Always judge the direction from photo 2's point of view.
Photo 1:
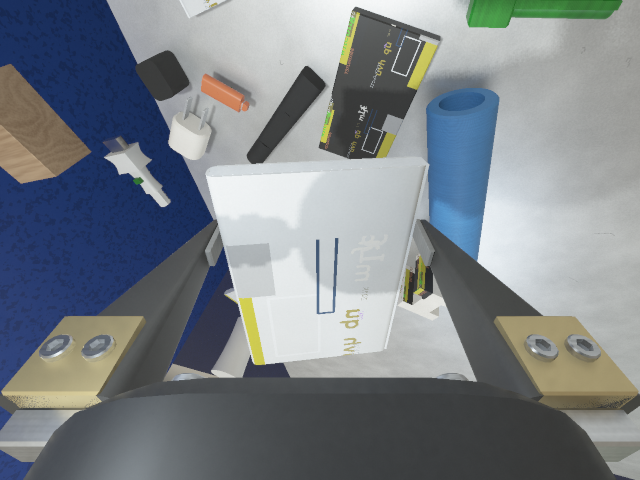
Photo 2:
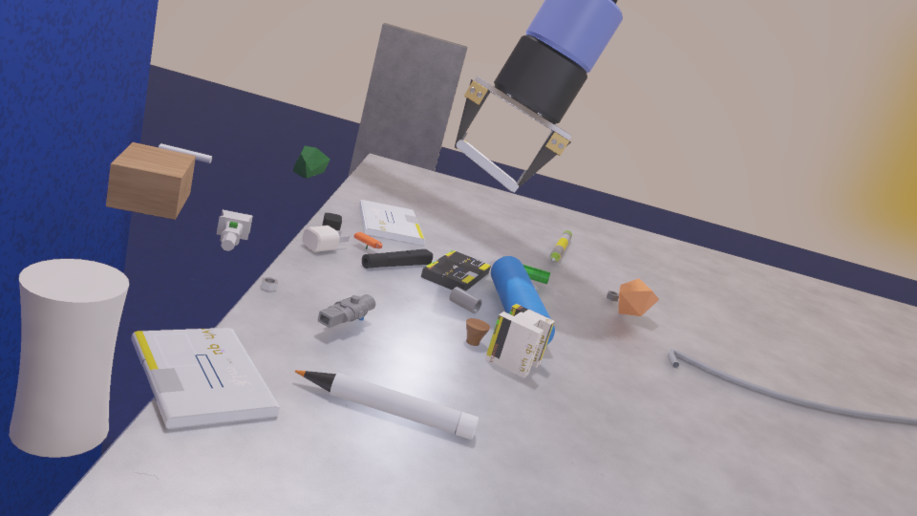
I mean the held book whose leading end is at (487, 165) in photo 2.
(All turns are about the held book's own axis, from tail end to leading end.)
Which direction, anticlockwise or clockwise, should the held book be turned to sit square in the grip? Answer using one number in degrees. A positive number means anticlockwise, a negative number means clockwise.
7
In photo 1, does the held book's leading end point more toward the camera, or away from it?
away
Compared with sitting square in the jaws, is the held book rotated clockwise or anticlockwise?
clockwise
